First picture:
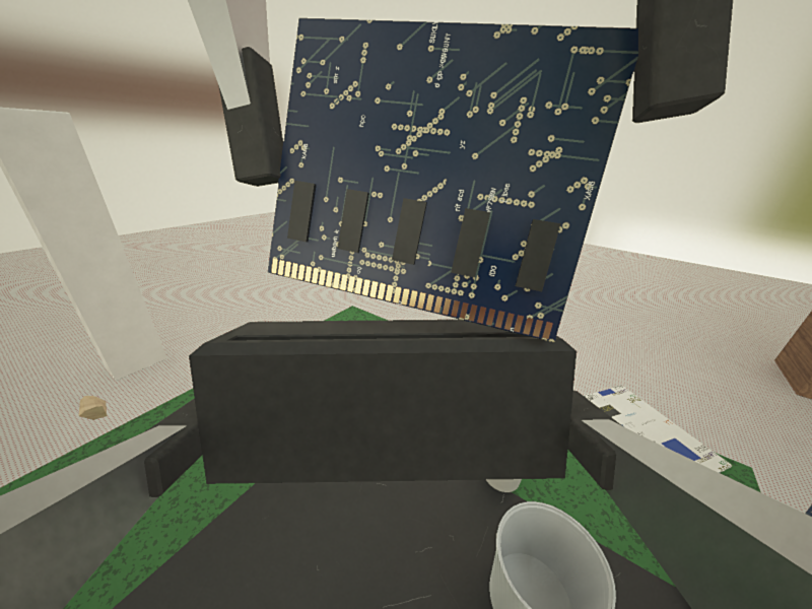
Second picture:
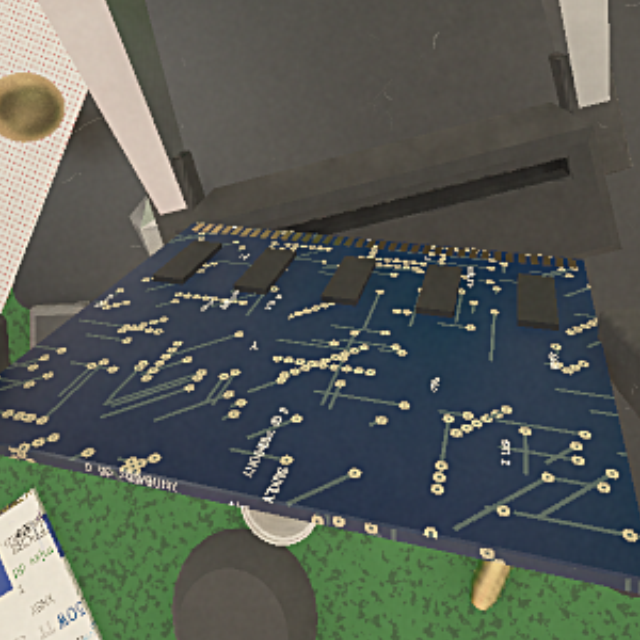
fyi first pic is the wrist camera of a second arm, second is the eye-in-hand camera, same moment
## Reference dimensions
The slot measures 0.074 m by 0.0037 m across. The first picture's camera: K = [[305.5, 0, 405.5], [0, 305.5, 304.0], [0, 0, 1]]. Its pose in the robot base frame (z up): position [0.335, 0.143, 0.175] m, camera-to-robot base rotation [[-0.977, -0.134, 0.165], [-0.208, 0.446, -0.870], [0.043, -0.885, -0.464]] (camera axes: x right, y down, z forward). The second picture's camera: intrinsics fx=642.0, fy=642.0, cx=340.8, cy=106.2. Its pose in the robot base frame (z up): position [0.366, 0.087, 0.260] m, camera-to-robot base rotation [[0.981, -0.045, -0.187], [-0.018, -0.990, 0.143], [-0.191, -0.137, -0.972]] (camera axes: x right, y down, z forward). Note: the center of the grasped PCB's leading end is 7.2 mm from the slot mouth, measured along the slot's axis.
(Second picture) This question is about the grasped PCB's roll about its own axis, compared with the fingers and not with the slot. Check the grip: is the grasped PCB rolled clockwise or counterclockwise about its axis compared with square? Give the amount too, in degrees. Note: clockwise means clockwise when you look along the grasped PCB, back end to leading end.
counterclockwise, 1°

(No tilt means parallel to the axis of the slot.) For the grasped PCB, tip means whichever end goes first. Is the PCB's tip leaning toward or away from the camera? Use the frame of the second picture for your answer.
It's leaning toward the camera.

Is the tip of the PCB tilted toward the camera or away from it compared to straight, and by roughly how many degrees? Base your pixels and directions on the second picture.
Toward the camera, 4°

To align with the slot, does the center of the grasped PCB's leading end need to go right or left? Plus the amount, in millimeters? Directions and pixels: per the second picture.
right, 0.5 mm

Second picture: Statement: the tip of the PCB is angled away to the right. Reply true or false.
true

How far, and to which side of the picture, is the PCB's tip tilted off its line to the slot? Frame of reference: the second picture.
11° to the right

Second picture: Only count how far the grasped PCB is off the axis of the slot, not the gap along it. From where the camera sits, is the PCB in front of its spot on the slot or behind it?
behind

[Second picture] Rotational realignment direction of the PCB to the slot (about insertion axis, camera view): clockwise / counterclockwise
counterclockwise

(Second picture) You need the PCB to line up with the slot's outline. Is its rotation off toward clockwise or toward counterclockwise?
It's off toward clockwise.

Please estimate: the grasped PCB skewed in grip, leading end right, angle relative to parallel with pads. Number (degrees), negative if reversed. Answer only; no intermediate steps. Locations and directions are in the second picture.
+16
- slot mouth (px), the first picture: (390, 335)
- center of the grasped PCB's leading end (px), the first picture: (396, 303)
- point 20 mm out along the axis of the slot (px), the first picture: (389, 249)
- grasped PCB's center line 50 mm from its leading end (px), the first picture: (441, 77)
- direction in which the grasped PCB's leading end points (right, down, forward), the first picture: [-0.20, 0.97, 0.16]
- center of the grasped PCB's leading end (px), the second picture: (373, 243)
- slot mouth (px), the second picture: (377, 214)
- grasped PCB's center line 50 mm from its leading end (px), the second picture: (274, 427)
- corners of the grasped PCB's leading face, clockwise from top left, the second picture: (201, 222), (574, 258), (573, 266), (201, 230)
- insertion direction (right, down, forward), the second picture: [0.07, -0.15, 0.99]
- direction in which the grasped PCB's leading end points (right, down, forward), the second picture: [0.26, -0.20, 0.94]
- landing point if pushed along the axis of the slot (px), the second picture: (374, 229)
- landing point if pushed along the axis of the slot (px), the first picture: (397, 332)

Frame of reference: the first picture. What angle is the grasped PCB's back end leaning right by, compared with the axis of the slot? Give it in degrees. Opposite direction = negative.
+12

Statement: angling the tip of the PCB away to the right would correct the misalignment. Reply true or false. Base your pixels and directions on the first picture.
true
